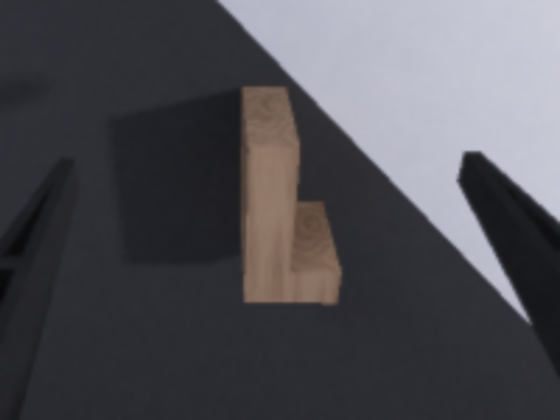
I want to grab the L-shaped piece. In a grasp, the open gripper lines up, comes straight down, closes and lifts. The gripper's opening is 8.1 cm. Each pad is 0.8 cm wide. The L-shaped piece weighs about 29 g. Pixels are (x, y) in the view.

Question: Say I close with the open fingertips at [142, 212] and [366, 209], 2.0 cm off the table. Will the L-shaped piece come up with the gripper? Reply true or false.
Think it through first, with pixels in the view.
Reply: Way in: clear.
The fingers overlap it by 1.5 cm from their tips.
Width at the pads: 1.5 cm
Once gripped, the pads press on it head-on.
Weight: about 29 g
Center of mass: [273, 206], 0.3 cm horizontally from the middle of where it's gripped
The pads can hold that.
Answer: true
